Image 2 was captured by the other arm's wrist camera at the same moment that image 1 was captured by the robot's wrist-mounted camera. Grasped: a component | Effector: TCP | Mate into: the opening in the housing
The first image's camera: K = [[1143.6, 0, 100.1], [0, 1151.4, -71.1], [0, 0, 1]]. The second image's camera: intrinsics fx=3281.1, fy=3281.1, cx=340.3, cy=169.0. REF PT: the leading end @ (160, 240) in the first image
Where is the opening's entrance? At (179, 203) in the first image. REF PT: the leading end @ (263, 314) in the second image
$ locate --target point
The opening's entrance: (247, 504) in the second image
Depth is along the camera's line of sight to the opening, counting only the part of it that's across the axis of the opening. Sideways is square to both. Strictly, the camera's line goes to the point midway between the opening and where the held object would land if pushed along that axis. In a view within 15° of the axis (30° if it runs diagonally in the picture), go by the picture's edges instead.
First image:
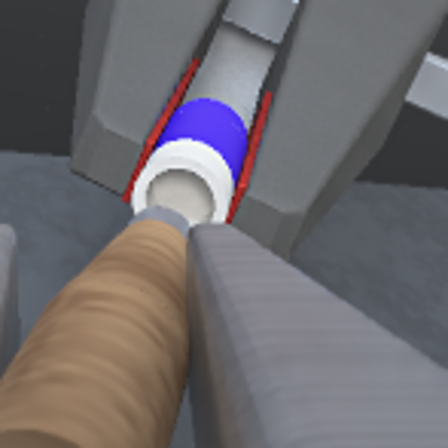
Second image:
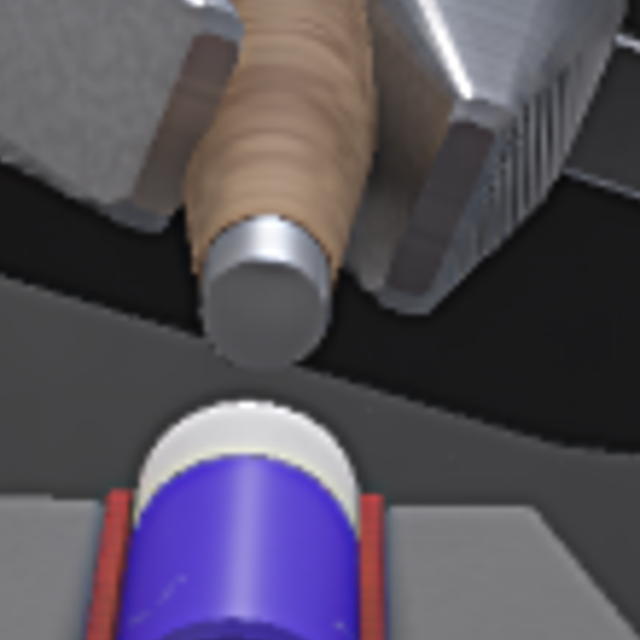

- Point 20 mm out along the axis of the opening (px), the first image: (147, 279)
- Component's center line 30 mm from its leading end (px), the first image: (97, 384)
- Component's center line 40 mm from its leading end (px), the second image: (279, 60)
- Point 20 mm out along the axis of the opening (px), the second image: (256, 353)
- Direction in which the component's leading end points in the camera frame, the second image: [0.00, 0.38, -0.93]
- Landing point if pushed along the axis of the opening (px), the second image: (255, 444)
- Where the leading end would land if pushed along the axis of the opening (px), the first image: (187, 177)
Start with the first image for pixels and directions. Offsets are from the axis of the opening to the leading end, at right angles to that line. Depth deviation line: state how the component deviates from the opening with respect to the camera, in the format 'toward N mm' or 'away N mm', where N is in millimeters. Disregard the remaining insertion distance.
toward 3.2 mm
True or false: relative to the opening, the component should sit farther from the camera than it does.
True
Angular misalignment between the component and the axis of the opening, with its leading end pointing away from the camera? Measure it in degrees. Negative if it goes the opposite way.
3
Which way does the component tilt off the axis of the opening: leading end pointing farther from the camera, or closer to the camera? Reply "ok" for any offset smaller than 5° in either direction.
ok
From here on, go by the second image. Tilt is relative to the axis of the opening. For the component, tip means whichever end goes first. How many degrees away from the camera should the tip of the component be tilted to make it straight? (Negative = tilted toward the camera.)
-3°
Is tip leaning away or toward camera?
away
